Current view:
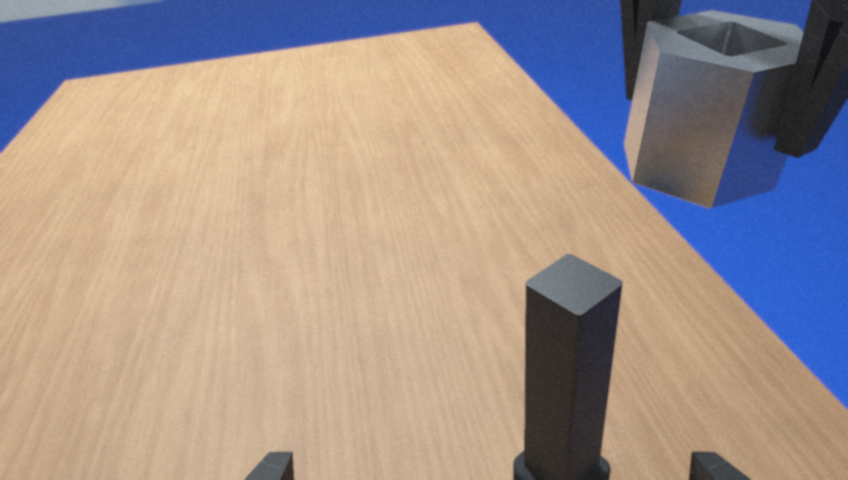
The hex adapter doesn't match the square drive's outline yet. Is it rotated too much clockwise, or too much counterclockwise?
It's rotated too much clockwise.
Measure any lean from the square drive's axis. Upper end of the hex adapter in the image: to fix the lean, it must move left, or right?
left
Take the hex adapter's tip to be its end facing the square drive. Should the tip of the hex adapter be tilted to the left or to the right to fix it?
The tip should be tilted to the right.
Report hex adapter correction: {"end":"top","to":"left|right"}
{"end":"top","to":"left"}
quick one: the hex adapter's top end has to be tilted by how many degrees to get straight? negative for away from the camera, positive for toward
-2°
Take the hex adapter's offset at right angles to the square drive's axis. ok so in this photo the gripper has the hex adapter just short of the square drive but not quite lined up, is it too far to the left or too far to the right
too far to the right
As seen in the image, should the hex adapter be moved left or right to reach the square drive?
Left
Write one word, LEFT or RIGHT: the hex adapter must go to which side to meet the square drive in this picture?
LEFT
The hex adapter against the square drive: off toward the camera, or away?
away
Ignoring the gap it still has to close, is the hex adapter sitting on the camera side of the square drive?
No
